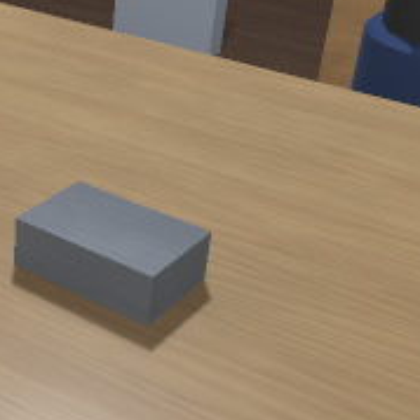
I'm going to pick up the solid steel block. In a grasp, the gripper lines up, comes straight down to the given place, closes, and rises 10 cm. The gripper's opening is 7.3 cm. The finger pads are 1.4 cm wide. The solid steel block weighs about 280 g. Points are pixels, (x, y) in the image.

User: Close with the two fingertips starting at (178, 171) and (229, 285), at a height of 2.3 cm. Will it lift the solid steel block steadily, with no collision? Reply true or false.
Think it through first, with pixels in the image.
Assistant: Way in: clear.
Between the pads: nothing. They close 0.5 cm short of it.
Answer: false
